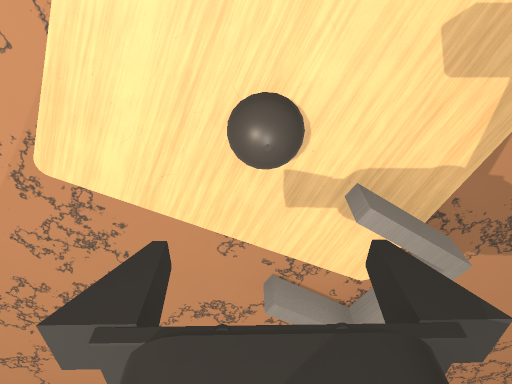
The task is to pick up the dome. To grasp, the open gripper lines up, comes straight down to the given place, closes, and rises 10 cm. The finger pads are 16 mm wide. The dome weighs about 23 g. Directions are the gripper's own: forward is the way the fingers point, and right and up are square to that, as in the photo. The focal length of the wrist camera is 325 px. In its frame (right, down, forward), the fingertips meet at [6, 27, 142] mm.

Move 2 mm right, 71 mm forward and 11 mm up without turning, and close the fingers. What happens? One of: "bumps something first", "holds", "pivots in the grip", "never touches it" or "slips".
never touches it

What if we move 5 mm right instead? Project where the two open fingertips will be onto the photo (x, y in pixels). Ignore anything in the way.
[181, 253] and [379, 252]

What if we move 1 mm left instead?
[168, 253] and [367, 252]

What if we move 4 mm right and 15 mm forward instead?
[184, 231] and [366, 230]

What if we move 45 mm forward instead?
[185, 196] and [343, 195]
